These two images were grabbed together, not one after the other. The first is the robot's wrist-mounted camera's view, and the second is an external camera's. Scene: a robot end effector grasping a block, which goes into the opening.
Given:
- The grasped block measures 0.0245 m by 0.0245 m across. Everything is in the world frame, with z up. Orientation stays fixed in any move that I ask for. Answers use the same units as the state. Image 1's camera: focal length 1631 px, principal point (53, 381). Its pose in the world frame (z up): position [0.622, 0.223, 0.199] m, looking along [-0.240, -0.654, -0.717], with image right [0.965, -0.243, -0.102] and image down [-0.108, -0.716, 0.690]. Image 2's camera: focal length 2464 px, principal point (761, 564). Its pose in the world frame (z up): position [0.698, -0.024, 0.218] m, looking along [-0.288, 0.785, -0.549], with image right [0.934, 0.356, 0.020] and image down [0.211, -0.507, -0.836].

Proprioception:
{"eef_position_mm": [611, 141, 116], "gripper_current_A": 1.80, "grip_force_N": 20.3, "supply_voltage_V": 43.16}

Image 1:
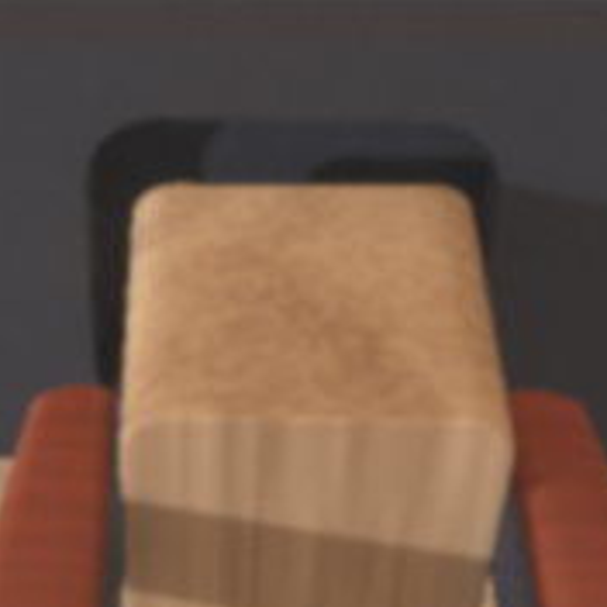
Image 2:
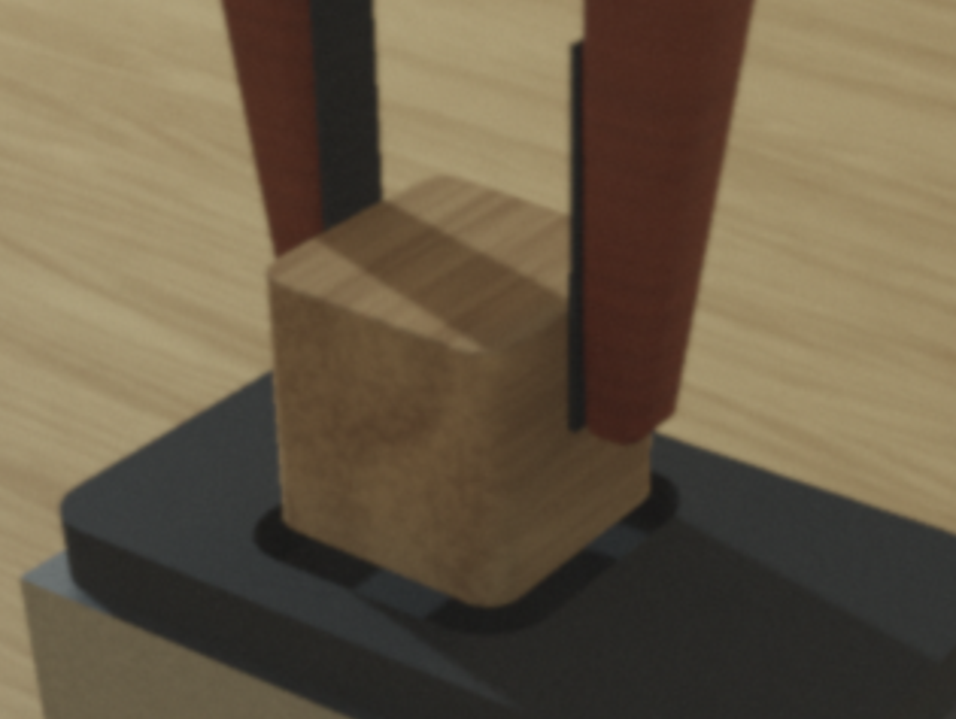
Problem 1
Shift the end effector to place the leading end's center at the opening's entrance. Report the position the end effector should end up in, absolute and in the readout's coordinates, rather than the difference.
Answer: [610, 142, 114]
